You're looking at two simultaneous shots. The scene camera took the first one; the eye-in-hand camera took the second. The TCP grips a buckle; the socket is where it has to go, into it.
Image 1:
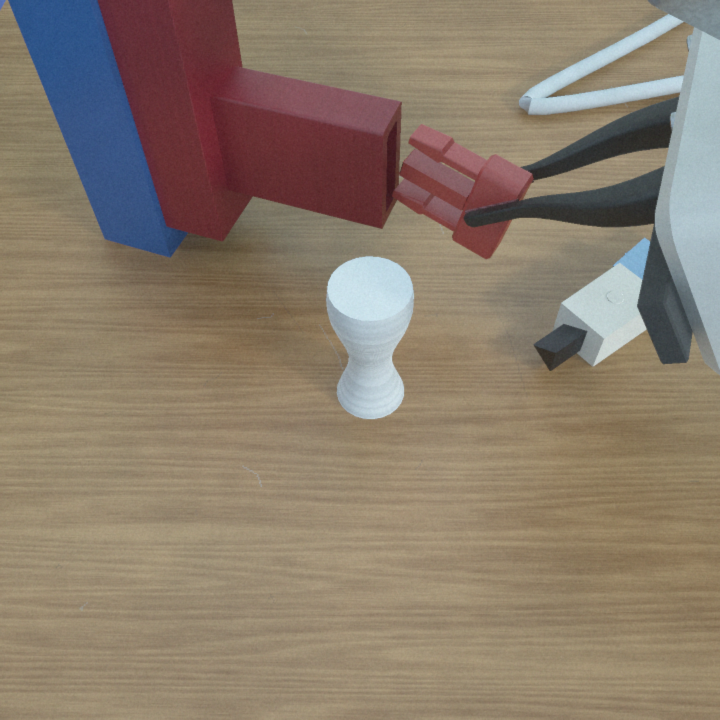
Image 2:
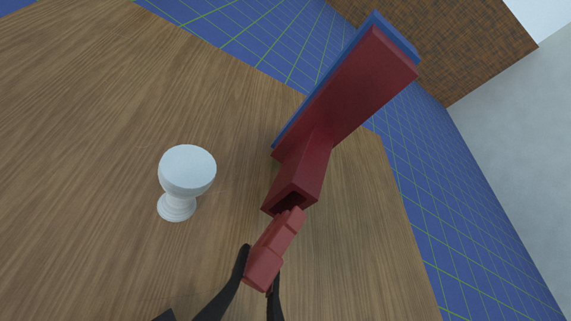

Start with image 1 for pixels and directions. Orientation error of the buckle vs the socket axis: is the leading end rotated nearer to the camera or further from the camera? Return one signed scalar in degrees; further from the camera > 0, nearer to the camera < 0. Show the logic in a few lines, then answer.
If it were straight, the buckle would be seen about 77° from end-on
It's seen about 78° from end-on
Its rear end leans 78 - 77 = 1° further from the camera, so its leading end points nearer to the camera
Final answer: -1

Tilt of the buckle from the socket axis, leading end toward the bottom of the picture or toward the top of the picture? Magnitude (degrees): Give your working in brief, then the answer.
Leading end at (406, 161)
30 mm back along its center line: (487, 207)
If it were straight, that would be at (497, 182)
The difference has a component of 26.4 px toward the bottom of the picture
At about 3.3 px/mm, that's 26.4 / 3.3 = 8.0 mm
Its rear end leans asin(8.0 / 30) = 15° that way, so its leading end points toward the top of the picture
Final answer: up, 15 deg

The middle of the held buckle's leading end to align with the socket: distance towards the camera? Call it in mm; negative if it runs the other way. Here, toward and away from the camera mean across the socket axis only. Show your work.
Image 1: leading end at (406, 161), socket at (391, 168)
Image 2: leading end at (290, 214), socket at (286, 205)
Let g be the gap along the axis, d the offset away from image 1's camera, and s the offset downward in image 1
s ≈ -3.1 mm
In image 1 it looks 4.2 mm out along the axis: 0.97 g + 0.24 d = 4.2
In image 2 it looks 4.3 mm across the axis (right is positive): 0.5 d - 0.87 s = 4.3
Solving: g = 3.5 mm, d = 3.2 mm
Final answer: 3.2

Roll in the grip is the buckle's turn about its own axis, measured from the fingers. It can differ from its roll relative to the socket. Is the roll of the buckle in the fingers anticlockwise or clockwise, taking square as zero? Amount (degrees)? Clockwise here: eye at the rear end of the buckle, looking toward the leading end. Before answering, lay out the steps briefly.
Across its leading end, its midline runs from (397, 190) to (415, 129)
Square in the fingers, that would run from (397, 190) to (416, 129)
So it's rolled about 1° anticlockwise
Final answer: anticlockwise, 1 deg
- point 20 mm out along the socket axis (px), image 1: (451, 182)
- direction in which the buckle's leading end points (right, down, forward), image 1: [-0.84, -0.52, 0.14]
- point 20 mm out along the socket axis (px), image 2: (273, 238)
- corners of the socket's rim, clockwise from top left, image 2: (267, 210), (293, 189), (308, 199), (279, 218)
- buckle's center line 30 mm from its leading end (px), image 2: (256, 264)
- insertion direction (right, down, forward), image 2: [0.30, -0.66, 0.69]
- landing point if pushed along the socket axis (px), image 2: (292, 209)
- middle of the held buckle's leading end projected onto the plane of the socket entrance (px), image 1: (395, 159)
